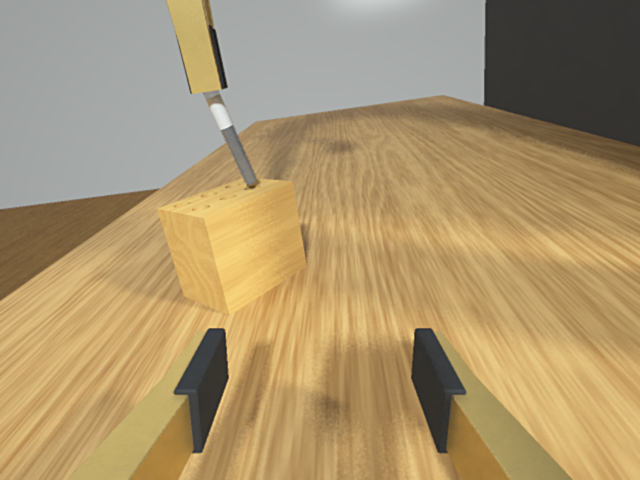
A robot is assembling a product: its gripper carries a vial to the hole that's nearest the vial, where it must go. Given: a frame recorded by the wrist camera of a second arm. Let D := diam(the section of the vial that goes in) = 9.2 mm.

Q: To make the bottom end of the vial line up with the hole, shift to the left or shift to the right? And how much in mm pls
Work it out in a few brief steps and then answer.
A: Bottom at [251, 182], hole at [252, 187]
Gap along the axis ≈ 3.0 mm
Pushed straight in, it lands at [252, 186]
Its miss has a component of 0.4 px to the right
Scale that way ≈ 1.54 px/mm
Offset = 0.4 / 1.54 = 0.3 mm
Final answer: 0.3 mm left
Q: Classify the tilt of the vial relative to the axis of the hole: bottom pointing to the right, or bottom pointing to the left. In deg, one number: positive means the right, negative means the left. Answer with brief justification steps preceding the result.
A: Bottom at [251, 182]
50 mm back along its center line: [217, 107]
If it were straight, that would be at [235, 102]
The difference has a component of 18.0 px to the left
At about 1.67 px/mm, that's 18.0 / 1.67 = 10.8 mm
Its rear end leans asin(10.8 / 50) = 12° that way, so its bottom points to the right
Final answer: +12
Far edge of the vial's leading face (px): [251, 180]
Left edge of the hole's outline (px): [244, 189]
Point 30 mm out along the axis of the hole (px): [242, 141]
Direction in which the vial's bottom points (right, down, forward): [0.34, 0.85, 0.40]
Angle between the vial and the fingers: 12°
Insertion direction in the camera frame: [0.14, 0.91, 0.38]
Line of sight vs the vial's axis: 77°
